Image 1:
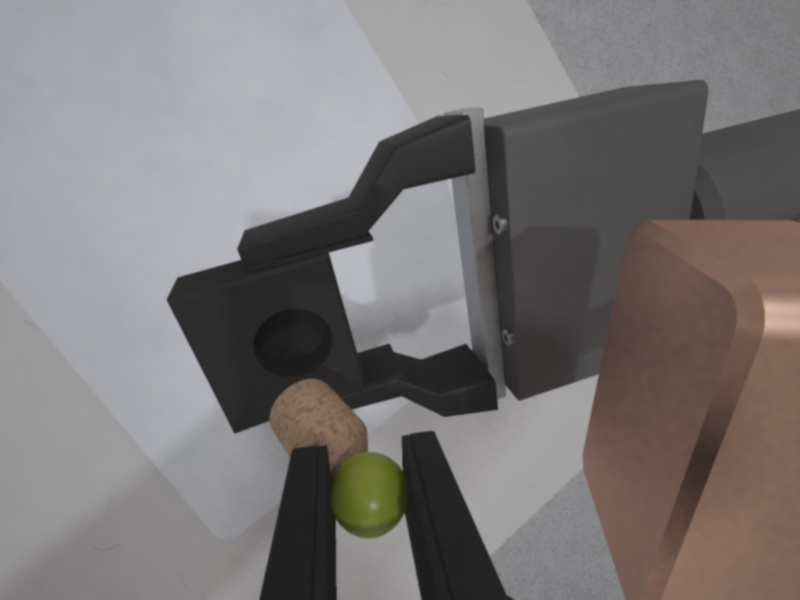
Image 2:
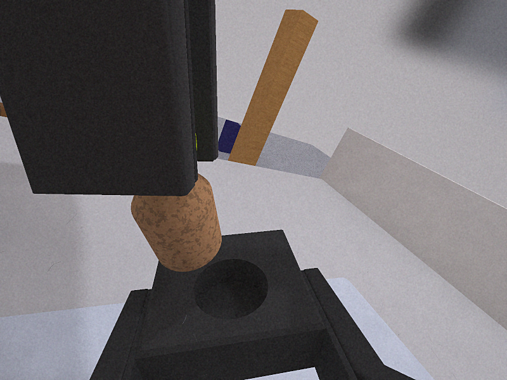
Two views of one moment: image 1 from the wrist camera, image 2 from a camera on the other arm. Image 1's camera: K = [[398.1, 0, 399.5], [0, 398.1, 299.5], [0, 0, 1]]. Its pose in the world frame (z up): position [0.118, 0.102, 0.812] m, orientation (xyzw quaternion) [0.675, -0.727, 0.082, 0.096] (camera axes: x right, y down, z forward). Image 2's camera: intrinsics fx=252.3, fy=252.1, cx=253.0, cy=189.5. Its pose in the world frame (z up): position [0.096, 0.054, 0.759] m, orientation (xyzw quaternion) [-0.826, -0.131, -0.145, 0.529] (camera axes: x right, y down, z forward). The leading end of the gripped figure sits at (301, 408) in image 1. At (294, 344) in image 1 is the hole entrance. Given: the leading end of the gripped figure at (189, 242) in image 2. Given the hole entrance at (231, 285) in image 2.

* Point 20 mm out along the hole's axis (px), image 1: (303, 390)
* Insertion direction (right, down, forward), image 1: [-0.32, -0.38, 0.87]
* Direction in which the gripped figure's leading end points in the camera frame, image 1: [-0.60, -0.33, 0.73]
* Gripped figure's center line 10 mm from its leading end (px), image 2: (179, 216)
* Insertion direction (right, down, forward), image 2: [0.00, 0.88, 0.47]
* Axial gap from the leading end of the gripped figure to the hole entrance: 13.5 mm
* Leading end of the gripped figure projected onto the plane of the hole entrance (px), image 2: (195, 282)
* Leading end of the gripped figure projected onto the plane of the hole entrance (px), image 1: (296, 376)

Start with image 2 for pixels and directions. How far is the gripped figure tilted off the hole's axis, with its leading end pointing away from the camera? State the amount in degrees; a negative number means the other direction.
17

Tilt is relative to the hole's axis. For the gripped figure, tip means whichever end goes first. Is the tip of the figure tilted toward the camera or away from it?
away

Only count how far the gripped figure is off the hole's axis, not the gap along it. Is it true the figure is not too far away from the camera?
No

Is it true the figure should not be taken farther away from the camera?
Yes
